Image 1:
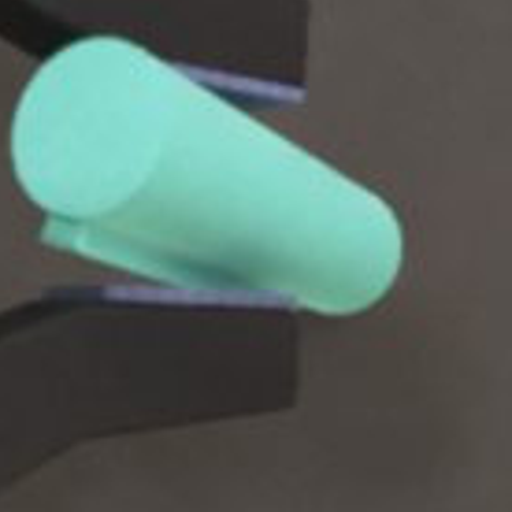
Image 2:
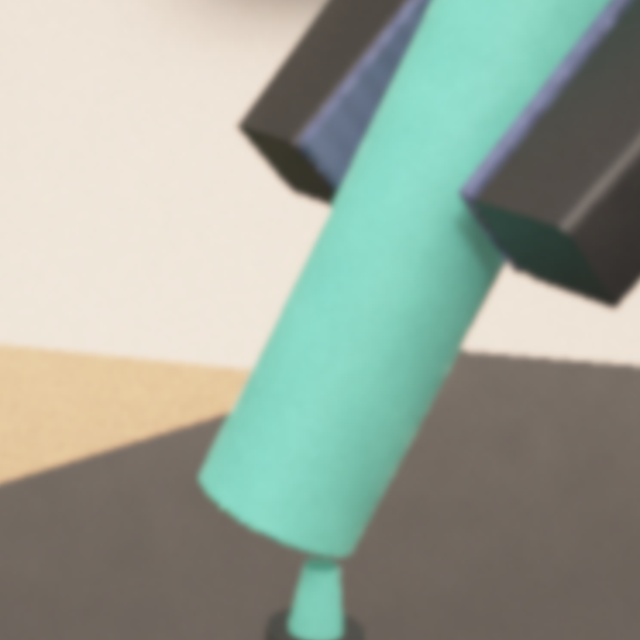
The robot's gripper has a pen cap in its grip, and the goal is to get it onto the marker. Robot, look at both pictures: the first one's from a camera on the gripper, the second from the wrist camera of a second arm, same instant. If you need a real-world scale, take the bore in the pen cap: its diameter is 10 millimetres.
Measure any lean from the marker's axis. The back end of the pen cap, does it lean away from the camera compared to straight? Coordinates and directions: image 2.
Yes
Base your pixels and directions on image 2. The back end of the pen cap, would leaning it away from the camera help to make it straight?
No
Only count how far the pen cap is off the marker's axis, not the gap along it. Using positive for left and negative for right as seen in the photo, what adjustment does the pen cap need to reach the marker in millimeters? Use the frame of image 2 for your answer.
-4 mm
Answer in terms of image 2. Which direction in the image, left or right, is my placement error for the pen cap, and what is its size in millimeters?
Left, 4 mm
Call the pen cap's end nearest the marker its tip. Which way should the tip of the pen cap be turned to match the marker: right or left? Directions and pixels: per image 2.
Right
